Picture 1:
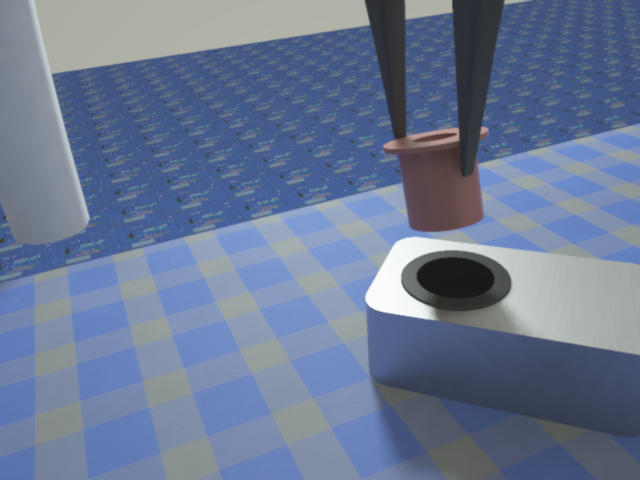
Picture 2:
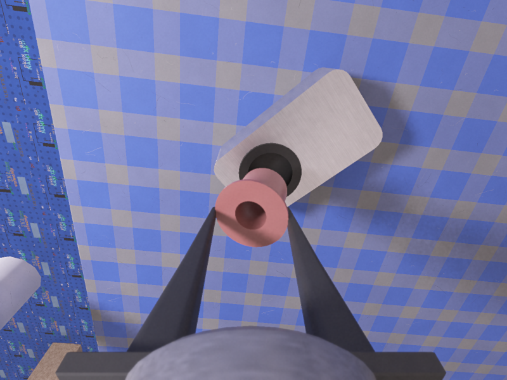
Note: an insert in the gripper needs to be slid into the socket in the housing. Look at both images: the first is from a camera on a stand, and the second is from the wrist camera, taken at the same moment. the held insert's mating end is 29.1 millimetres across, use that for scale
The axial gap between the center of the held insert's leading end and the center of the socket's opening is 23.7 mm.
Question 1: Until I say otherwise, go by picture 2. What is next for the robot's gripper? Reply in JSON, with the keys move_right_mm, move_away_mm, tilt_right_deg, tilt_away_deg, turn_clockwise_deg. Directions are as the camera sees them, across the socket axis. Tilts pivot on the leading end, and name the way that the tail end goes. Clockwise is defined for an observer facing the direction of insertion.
{"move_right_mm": 5.5, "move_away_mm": -0.2, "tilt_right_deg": 14, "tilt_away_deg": 3, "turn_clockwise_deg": 0}
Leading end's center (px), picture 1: (446, 220)
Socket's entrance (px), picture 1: (455, 276)
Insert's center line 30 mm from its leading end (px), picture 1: (435, 144)
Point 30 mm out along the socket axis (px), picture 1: (457, 210)
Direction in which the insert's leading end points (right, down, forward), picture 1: [0.19, 0.95, 0.26]
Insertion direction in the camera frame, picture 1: [0.07, 0.87, 0.48]
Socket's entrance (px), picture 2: (270, 174)
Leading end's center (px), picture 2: (263, 190)
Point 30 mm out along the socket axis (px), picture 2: (273, 193)
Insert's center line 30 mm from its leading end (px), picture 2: (251, 213)
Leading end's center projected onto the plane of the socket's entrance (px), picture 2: (262, 175)
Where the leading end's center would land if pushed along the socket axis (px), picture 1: (444, 271)
